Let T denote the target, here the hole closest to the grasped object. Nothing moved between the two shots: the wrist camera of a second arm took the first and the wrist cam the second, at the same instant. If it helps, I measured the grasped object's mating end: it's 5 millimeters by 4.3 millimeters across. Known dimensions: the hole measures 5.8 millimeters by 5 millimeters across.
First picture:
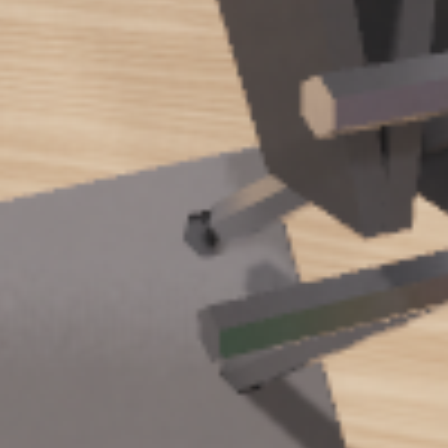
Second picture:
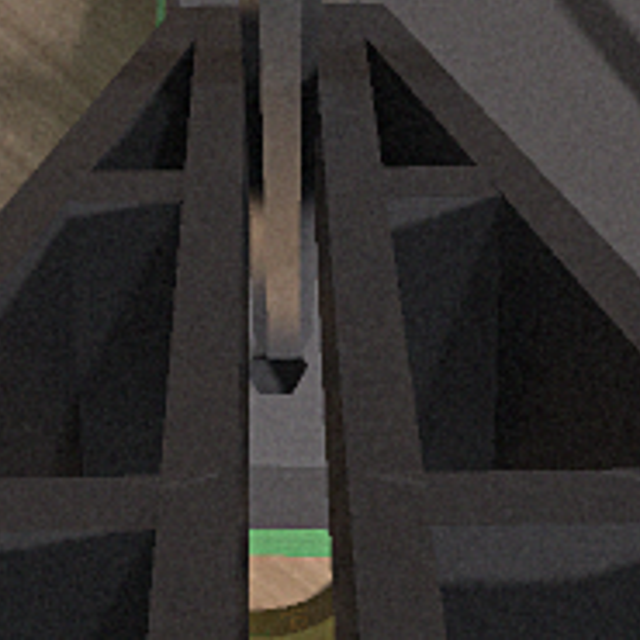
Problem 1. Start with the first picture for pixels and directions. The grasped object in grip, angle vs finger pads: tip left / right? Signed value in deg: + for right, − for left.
0
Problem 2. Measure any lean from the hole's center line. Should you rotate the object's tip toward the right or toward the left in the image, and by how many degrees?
Toward the right, 7°
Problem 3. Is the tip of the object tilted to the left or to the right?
The tip is tilted to the left.
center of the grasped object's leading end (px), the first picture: [228, 221]
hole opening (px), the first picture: [207, 233]
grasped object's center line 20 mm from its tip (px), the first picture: [313, 181]
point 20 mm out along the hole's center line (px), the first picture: [265, 195]
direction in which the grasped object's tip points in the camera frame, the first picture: [-0.45, 0.15, 0.88]
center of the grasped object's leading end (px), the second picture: [283, 334]
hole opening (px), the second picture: [275, 365]
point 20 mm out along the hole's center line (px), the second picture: [303, 277]
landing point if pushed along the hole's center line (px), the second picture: [273, 363]
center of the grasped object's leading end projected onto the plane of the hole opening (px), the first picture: [208, 234]
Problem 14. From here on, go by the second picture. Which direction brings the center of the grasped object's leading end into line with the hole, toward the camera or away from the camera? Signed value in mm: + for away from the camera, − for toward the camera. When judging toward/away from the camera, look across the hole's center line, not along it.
0
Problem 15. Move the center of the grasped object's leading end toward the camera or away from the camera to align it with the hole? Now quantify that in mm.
0 mm
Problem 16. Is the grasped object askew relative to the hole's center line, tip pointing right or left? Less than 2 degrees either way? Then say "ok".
right
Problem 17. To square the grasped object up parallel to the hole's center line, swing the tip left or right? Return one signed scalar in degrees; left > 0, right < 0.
7
